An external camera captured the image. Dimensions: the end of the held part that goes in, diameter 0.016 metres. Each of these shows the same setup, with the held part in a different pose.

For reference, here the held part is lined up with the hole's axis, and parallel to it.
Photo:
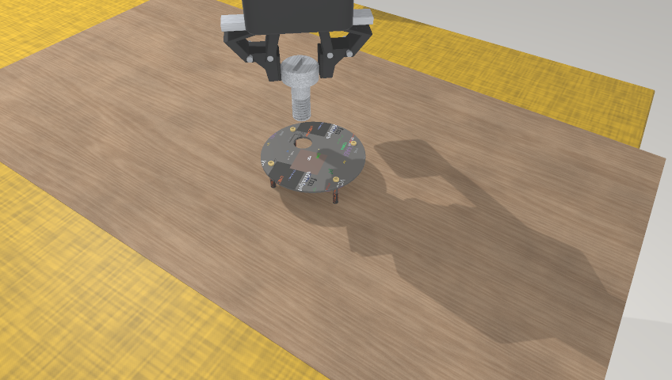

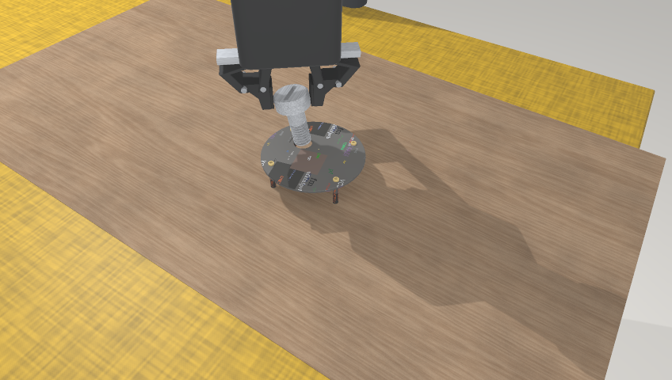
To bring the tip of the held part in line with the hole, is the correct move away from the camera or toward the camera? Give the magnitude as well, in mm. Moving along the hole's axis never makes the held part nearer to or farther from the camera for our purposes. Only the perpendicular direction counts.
Away, 0.2 mm

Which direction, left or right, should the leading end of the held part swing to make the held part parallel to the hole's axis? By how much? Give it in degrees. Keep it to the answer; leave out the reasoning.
Left, 10°

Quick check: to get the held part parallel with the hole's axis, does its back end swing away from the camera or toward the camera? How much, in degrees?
Toward, 3°
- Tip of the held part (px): (302, 140)

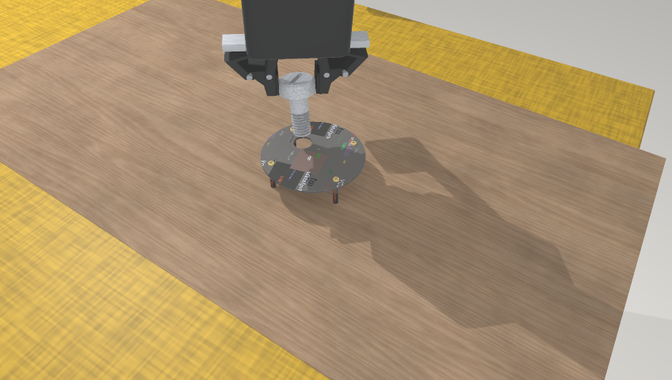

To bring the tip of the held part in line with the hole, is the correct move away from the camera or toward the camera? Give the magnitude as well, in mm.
Away, 3.1 mm

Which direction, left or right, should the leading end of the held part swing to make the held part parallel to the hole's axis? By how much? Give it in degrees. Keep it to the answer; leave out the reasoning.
Left, 4°

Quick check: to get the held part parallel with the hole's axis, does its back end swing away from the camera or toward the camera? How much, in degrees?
Toward, 11°
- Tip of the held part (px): (302, 133)

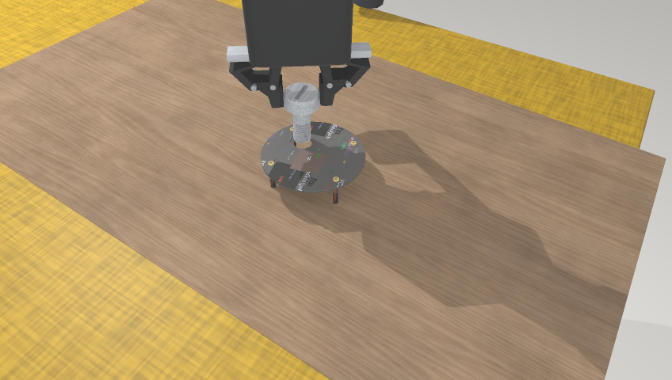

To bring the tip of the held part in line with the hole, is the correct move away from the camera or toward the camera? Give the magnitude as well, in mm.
Toward, 2.8 mm

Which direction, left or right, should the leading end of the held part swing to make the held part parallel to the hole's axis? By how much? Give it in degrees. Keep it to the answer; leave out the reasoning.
Right, 1°

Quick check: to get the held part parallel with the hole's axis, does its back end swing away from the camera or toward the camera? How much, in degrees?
Away, 3°
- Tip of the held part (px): (302, 138)

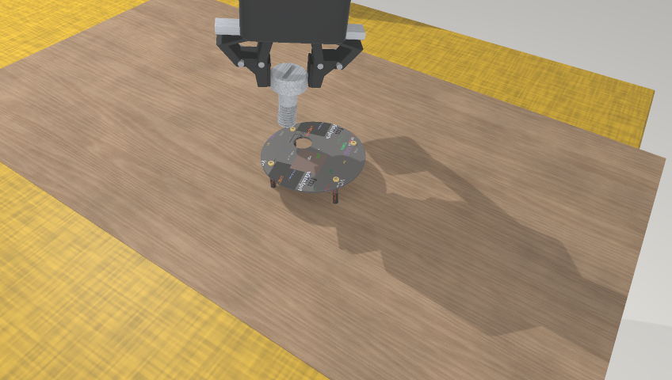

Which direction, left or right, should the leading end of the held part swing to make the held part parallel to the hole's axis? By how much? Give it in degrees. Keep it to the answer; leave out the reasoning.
Right, 5°
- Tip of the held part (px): (286, 122)

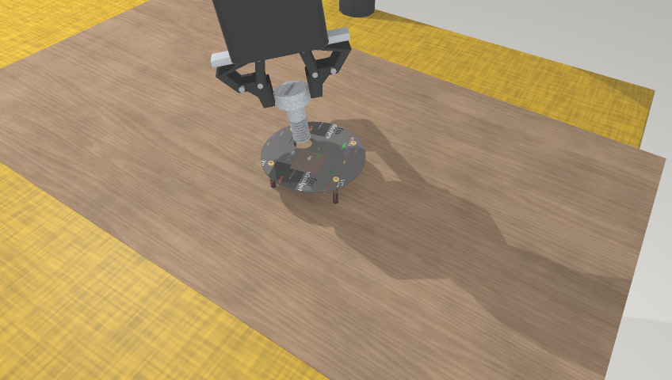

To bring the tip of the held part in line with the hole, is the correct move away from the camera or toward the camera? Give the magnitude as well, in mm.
Toward, 2.7 mm

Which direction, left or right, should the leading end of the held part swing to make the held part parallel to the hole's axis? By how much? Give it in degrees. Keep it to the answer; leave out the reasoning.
Left, 9°

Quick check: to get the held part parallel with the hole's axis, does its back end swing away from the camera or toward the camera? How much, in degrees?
Toward, 6°
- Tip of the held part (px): (302, 138)

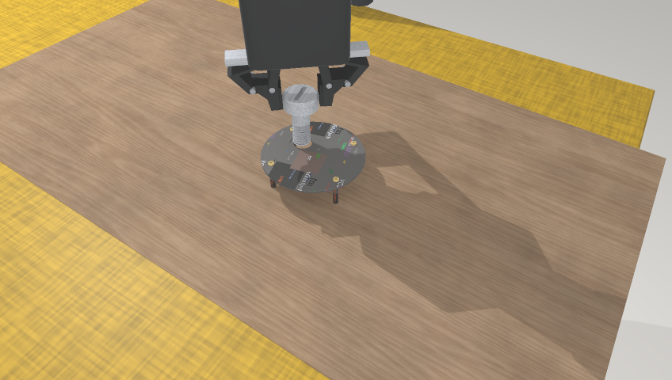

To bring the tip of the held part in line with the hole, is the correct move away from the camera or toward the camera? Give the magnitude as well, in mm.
Away, 1.4 mm

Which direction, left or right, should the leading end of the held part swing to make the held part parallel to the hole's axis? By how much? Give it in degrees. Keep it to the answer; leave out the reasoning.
Right, 1°

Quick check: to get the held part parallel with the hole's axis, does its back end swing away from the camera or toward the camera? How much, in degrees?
0°
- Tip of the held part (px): (301, 140)

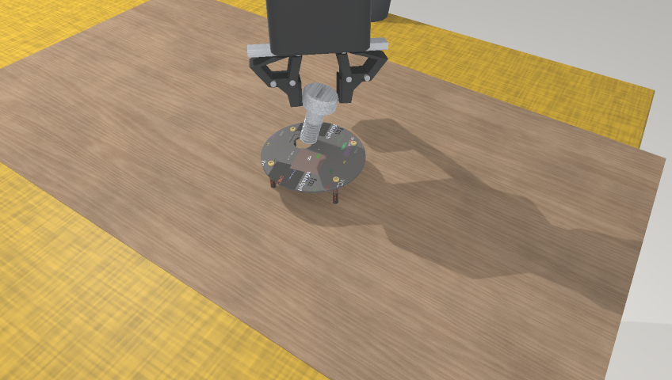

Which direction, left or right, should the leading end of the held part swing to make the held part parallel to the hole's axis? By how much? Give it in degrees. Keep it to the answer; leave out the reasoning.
Right, 14°

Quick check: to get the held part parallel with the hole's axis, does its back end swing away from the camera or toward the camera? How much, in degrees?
Toward, 1°
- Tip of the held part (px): (308, 139)
